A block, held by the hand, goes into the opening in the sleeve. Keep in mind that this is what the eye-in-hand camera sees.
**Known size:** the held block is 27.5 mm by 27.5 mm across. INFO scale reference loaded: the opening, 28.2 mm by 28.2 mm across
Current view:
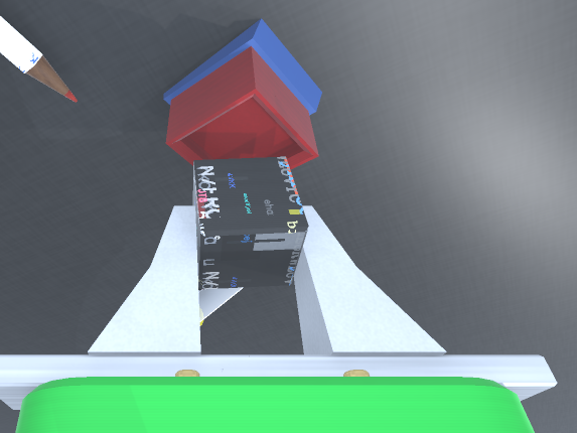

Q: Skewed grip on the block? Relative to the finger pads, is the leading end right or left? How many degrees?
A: left, 3°
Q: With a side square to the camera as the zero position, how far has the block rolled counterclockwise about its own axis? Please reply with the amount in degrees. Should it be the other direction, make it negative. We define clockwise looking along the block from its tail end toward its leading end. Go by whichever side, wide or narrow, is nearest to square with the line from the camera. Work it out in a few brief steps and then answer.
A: Across its leading end, its midline runs from (195, 188) to (275, 185)
Square to the camera, that would run from (196, 194) to (276, 180)
So it's rolled about 12° clockwise
Final answer: -12
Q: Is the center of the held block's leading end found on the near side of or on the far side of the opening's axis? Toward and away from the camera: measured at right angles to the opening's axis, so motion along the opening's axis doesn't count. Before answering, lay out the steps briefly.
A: Leading end at (235, 187), opening at (242, 149)
Gap along the axis ≈ 8.3 mm
Pushed straight in, it lands at (235, 167)
Its miss has a component of 17.8 px to the far side
Scale that way ≈ 2.13 px/mm
Offset = 17.8 / 2.13 = 8.4 mm
Final answer: far side
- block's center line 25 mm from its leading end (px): (248, 255)
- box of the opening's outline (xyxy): [179, 101, 304, 189]
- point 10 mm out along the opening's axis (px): (243, 173)
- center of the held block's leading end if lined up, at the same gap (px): (243, 169)
